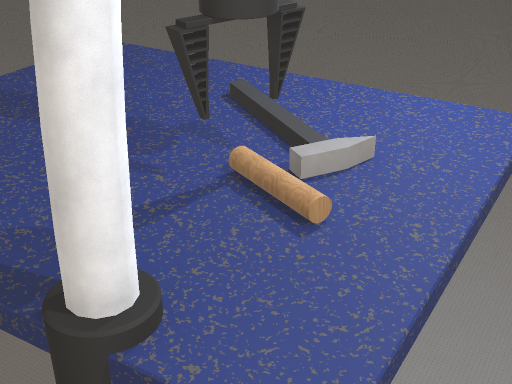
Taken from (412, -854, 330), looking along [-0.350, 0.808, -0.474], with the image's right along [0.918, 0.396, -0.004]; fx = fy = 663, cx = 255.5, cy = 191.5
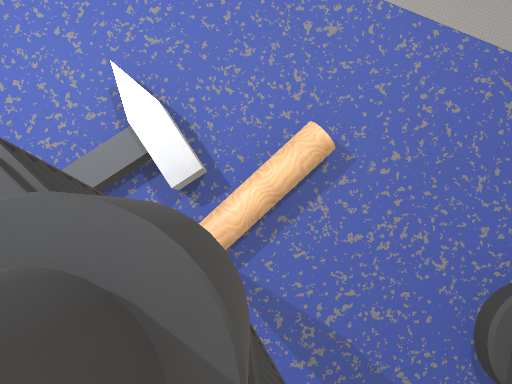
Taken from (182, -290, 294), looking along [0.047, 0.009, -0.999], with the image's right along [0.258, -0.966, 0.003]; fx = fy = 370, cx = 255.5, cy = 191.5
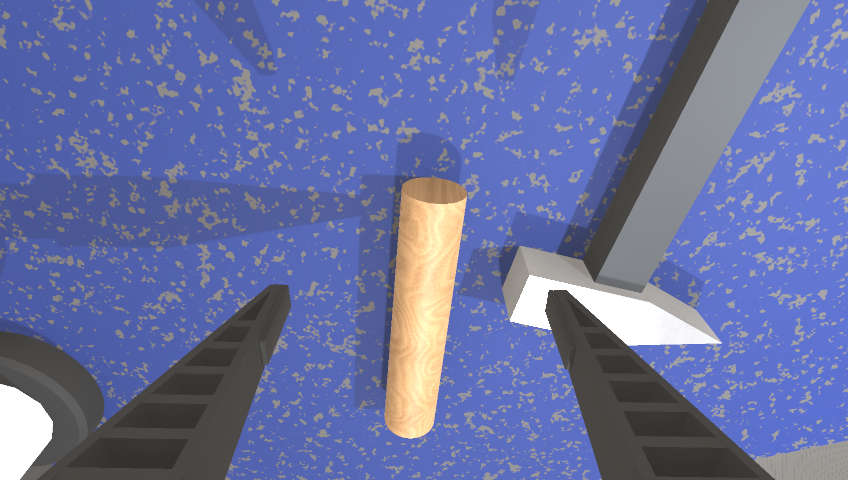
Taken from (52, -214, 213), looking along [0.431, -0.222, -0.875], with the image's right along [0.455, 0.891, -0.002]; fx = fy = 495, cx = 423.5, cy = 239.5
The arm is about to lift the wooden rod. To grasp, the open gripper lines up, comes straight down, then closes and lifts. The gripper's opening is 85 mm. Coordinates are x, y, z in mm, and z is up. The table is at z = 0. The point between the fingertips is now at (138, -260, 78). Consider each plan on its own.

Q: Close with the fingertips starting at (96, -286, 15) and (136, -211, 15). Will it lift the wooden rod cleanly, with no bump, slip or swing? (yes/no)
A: no

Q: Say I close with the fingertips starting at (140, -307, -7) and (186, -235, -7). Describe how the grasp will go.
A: A finger hits the hammer on the way in.

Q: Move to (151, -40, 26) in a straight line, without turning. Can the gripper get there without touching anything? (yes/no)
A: yes
